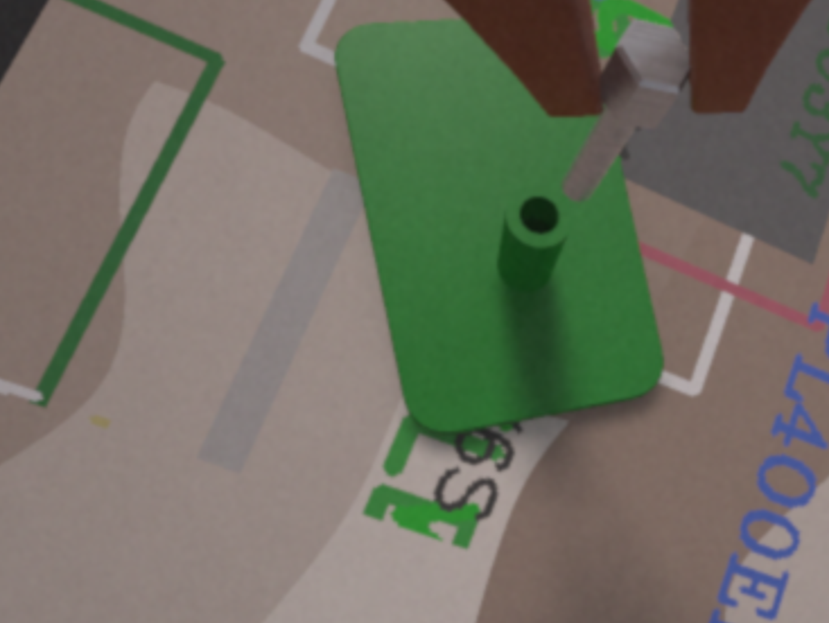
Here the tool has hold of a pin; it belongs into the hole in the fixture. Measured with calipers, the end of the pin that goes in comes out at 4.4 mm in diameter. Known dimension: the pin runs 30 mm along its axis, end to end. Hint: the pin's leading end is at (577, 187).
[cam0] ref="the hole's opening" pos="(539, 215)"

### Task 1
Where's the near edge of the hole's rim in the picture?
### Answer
(533, 232)
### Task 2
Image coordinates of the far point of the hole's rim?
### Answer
(545, 197)
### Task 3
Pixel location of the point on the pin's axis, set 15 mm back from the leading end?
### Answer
(612, 128)
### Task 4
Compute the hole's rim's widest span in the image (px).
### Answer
41
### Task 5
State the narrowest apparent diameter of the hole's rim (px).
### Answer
37
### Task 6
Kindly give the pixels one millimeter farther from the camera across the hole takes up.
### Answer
6.4
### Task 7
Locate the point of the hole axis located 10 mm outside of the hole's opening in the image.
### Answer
(546, 190)
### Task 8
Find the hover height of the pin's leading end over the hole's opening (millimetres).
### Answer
11
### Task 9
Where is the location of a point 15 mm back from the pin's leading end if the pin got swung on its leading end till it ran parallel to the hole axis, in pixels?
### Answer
(594, 140)
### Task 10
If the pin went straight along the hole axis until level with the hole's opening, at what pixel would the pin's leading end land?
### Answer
(567, 214)
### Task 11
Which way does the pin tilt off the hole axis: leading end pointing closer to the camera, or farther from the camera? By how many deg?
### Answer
9° closer
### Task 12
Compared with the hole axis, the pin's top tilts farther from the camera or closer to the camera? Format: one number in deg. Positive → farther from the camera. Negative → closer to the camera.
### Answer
+9
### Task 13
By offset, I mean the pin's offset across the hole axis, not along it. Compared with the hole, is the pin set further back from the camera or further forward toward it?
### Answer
Further back
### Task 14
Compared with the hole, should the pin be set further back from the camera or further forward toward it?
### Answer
Further forward
